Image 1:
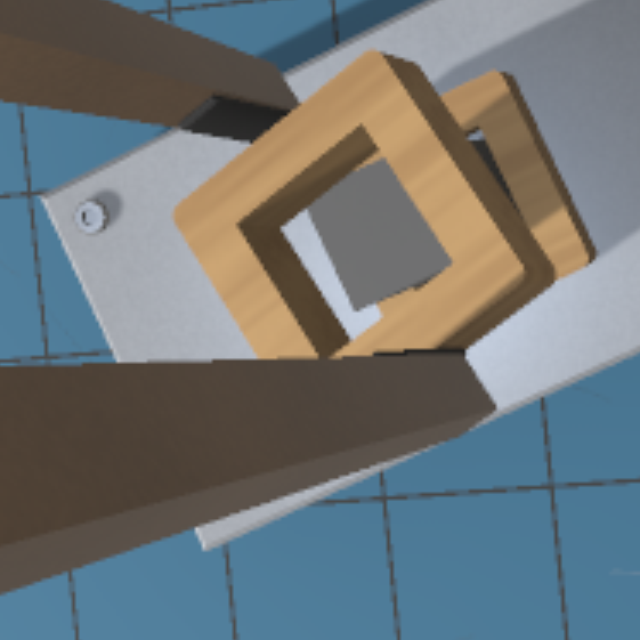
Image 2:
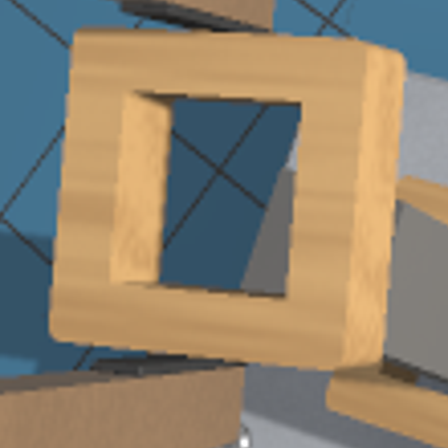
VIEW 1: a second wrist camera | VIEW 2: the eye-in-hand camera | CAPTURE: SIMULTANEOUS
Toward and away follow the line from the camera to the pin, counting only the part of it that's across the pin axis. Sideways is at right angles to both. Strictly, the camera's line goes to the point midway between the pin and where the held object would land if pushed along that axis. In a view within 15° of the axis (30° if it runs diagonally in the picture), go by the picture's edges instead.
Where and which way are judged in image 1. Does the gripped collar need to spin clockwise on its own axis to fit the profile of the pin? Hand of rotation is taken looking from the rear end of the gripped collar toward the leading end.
Yes
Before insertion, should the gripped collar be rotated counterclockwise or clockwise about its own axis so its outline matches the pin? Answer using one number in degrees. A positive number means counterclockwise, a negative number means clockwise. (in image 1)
-11
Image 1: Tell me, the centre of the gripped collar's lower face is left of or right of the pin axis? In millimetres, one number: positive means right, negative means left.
+2.5
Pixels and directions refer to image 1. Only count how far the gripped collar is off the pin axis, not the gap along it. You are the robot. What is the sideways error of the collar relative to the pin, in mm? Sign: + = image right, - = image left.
+2.5 mm
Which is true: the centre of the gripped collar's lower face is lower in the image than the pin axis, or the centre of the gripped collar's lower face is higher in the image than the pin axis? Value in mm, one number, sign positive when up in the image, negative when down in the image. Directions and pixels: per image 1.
-1.1
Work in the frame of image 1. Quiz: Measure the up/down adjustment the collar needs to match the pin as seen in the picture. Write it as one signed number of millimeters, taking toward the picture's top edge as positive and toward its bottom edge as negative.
+1.1 mm
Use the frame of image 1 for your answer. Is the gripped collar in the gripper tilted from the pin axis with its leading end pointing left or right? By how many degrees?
11 deg right
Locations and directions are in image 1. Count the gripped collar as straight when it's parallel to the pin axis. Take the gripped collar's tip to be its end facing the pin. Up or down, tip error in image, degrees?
Down 5°
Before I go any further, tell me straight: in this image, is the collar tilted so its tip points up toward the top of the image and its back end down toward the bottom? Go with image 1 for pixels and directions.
No
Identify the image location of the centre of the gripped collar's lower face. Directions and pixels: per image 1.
(383, 246)
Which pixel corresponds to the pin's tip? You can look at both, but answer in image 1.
(383, 227)
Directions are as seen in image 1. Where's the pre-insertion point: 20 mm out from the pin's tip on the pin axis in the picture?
(332, 240)
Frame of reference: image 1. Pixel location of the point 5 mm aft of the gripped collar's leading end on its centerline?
(360, 244)
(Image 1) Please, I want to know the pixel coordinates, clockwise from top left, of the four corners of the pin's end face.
(300, 197), (412, 142), (467, 258), (354, 312)
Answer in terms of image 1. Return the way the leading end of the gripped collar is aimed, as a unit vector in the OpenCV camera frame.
[0.35, 0.06, 0.93]
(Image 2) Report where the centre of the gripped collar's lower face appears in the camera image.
(250, 197)
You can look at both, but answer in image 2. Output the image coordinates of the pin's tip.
(318, 253)
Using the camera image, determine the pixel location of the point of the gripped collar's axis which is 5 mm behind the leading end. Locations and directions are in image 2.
(225, 195)
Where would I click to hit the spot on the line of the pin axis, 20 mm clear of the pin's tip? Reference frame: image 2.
(205, 201)
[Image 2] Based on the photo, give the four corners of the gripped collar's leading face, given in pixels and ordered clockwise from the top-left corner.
(125, 36), (407, 50), (383, 367), (100, 336)
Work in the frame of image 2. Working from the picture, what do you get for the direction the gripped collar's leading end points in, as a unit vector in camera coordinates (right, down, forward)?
[0.35, 0.06, 0.93]
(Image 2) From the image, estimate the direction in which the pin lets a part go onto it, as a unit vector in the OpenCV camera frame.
[0.42, 0.25, 0.87]
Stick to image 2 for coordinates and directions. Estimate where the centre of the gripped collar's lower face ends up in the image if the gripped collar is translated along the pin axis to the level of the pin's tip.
(309, 225)
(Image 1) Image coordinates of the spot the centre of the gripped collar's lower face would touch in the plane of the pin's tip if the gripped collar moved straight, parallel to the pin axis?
(407, 239)
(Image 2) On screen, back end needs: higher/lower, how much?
Higher, 8°
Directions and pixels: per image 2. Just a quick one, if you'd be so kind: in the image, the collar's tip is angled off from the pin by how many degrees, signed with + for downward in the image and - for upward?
-8°
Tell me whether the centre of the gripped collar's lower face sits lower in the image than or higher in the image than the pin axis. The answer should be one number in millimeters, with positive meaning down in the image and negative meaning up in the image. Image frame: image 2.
-1.8
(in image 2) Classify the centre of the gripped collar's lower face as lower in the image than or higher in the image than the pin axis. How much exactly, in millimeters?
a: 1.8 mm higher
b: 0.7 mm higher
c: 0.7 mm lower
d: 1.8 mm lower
a
